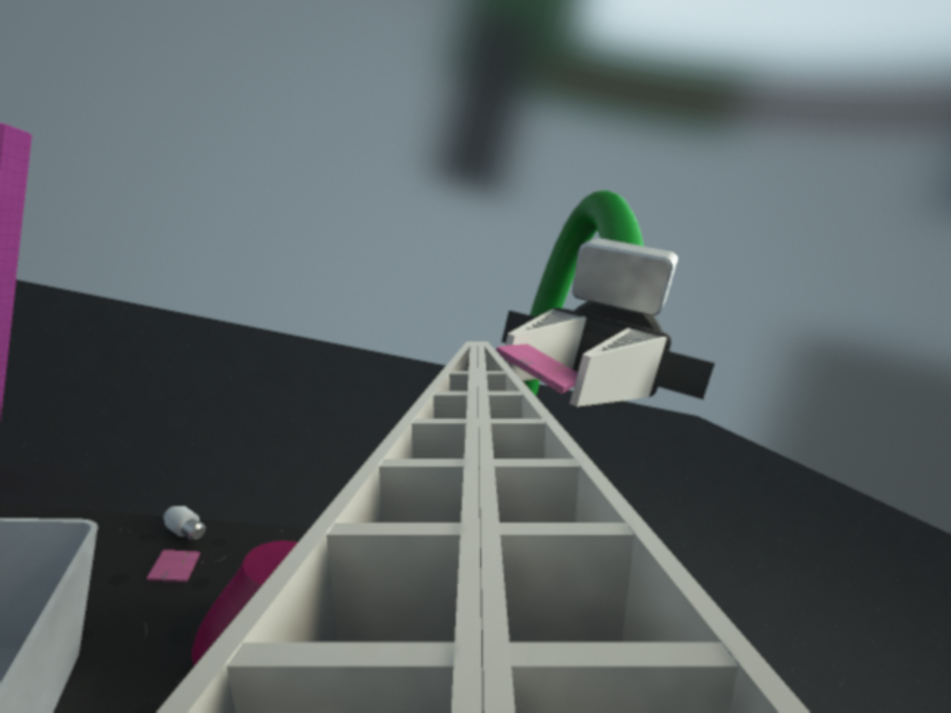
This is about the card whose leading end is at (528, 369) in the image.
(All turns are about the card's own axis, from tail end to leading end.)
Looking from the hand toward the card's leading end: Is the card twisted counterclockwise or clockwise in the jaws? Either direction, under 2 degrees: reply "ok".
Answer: counterclockwise
